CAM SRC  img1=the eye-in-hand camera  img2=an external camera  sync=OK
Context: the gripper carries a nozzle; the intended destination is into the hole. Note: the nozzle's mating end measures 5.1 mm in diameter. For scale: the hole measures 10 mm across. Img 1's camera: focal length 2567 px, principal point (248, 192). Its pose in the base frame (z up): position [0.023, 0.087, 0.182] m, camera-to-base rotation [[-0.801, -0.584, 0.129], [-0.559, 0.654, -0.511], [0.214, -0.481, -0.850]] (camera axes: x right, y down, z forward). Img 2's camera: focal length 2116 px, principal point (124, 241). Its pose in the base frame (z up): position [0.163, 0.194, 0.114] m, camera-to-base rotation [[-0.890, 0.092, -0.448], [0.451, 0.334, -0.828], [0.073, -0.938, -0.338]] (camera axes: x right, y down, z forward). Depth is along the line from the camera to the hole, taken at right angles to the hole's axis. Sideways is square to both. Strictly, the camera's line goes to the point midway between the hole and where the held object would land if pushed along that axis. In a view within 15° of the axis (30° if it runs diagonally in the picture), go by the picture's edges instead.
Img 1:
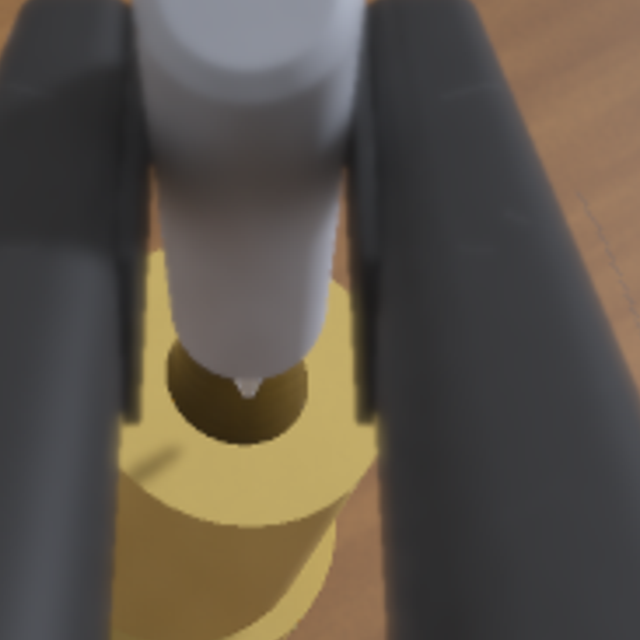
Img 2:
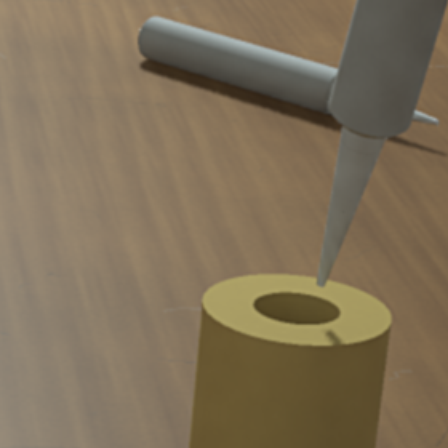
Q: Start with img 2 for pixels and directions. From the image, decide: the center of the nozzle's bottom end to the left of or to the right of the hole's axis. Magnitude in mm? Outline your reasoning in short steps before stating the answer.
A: Bottom at (320, 284), hole at (296, 308)
Gap along the axis ≈ 3.6 mm
Pushed straight in, it lands at (317, 313)
Its miss has a component of 21.0 px right
Scale that way ≈ 8.87 px/mm
Offset = 21.0 / 8.87 = 2.4 mm
Answer: Right, 2.4 mm
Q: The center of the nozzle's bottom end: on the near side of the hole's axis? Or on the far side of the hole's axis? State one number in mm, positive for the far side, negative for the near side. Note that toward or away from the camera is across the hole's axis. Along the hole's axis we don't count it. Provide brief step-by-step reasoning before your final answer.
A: Img 2: bottom at (320, 284), hole at (296, 308)
Img 1: bottom at (248, 390), hole at (237, 377)
Let g be the gap along the axis, d the offset away from img 2's camera, and s the offset to the right in img 2
s ≈ 2.4 mm
In img 2 it looks 3.0 mm out along the axis: 0.93 g + 0.36 d = 3.0
In img 1 it looks 1.0 mm across the axis (right is positive): 0.71 d + 0.71 s = 1.0
Solving: g = 3.6 mm, d = -1.0 mm
Answer: -1.0
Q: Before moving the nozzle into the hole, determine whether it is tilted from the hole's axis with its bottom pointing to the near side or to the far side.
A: Far side
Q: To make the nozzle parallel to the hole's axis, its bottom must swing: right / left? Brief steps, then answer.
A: Bottom at (320, 284)
30 mm back along its center line: (385, 60)
If it were straight, that would be at (349, 24)
The difference has a component of 37.9 px right
At about 9.51 px/mm, that's 37.9 / 9.51 = 4.0 mm
Its top leans asin(4.0 / 30) = 8° that way, so its bottom points left
Answer: Right
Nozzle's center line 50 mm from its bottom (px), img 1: (248, 167)
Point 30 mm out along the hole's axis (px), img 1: (346, 160)
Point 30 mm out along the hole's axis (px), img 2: (324, 52)
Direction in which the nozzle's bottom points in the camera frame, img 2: [-0.17, 0.79, 0.59]
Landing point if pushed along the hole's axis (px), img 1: (236, 412)
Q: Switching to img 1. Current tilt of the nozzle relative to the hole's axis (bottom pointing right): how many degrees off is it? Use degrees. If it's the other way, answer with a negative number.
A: +6
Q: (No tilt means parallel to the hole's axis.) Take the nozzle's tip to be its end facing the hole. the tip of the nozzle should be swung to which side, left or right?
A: left
